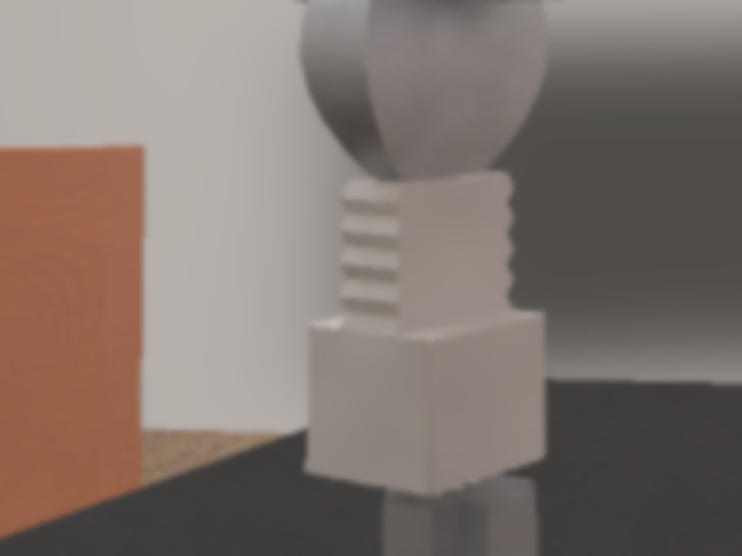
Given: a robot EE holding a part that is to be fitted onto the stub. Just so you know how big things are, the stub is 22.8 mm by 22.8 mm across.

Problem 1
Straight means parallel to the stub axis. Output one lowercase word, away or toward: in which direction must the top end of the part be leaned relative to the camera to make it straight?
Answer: away
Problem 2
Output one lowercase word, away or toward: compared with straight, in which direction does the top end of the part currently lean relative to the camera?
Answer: toward
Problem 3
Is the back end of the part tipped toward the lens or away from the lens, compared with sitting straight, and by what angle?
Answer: Toward the lens, 3°
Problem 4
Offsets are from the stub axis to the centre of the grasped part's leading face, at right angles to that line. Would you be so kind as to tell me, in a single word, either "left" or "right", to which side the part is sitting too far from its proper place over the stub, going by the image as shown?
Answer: left
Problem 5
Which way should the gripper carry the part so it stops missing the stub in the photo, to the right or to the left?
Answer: It should carry it to the right.
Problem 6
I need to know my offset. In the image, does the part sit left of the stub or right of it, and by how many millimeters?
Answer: Left of it, 5.2 mm
